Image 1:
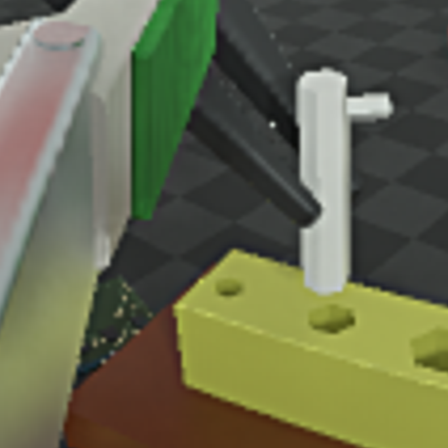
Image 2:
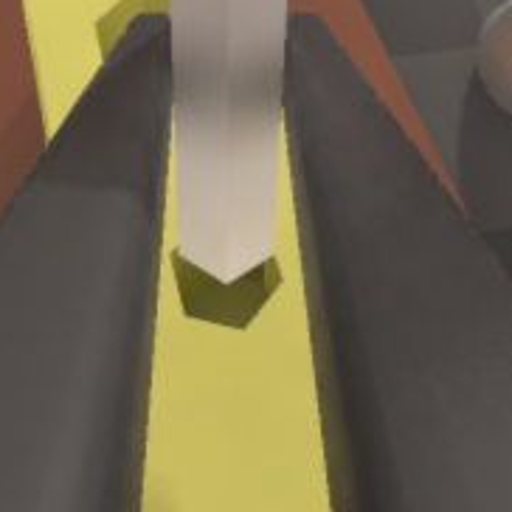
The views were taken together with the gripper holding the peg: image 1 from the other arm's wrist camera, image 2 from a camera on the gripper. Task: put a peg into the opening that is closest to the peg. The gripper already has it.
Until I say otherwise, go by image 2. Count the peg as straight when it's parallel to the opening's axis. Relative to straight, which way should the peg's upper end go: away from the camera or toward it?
Its upper end should go toward the camera.
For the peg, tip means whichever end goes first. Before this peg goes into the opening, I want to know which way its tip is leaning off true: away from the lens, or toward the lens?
Toward the lens
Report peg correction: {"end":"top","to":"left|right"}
{"end":"top","to":"left"}
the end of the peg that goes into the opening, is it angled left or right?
left
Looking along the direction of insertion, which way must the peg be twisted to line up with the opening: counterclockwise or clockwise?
counterclockwise
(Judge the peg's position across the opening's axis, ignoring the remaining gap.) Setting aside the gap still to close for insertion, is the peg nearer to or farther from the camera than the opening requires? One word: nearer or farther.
nearer
